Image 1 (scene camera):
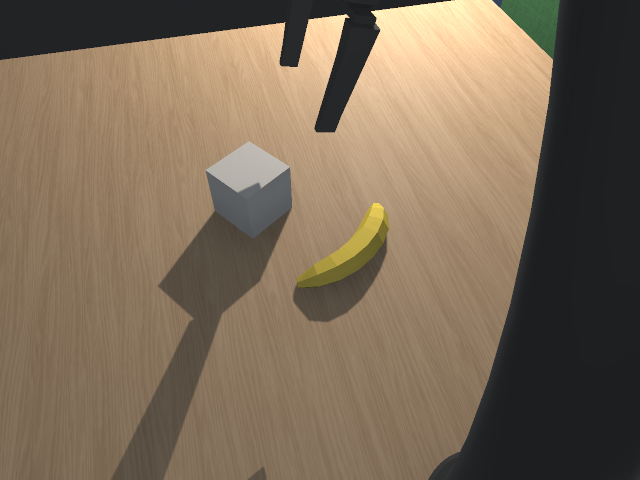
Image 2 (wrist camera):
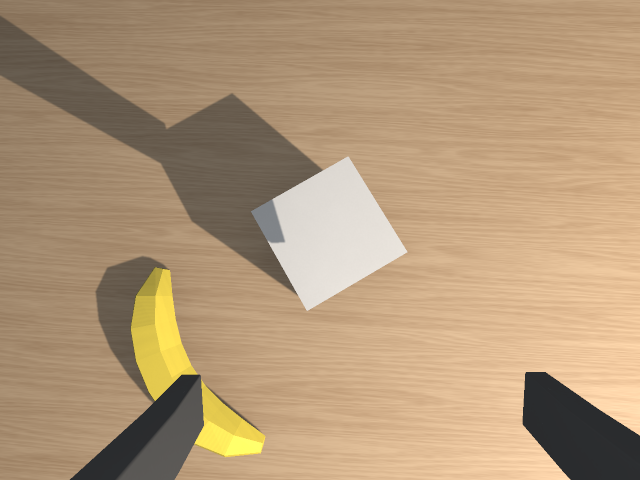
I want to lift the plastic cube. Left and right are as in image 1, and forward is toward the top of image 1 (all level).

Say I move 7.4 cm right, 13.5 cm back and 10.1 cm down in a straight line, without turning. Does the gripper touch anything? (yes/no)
yes
